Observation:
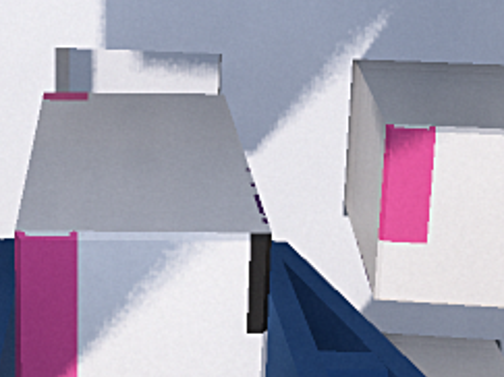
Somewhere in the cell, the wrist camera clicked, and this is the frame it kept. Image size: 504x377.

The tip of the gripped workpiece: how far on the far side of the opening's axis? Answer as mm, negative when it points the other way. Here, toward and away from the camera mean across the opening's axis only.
-0.6
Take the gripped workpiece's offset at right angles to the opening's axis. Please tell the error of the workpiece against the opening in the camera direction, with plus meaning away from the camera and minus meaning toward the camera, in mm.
-0.6 mm
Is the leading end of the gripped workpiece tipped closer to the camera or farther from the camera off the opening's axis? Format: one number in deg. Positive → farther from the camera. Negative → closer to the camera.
1
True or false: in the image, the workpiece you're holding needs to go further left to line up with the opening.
True
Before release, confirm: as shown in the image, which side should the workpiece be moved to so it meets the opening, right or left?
Left
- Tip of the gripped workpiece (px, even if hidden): (132, 175)
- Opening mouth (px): (136, 129)
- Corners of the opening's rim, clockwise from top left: (55, 47), (221, 53), (216, 209), (55, 200)
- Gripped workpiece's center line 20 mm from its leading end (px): (135, 238)
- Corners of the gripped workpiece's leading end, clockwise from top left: (48, 94), (219, 96), (214, 253), (48, 252)
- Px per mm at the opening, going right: 5.7
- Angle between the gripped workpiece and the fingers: 0°
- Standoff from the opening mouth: 20.1 mm
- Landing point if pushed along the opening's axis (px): (141, 126)
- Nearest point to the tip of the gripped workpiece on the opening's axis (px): (127, 178)
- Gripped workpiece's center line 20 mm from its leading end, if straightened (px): (121, 239)
